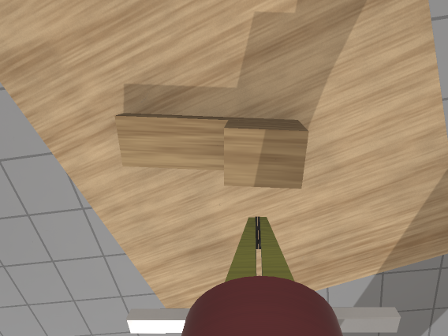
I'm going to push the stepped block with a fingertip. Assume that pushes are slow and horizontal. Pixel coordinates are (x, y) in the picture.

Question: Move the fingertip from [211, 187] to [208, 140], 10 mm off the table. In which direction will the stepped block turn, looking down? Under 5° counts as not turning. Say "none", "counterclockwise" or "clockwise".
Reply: clockwise
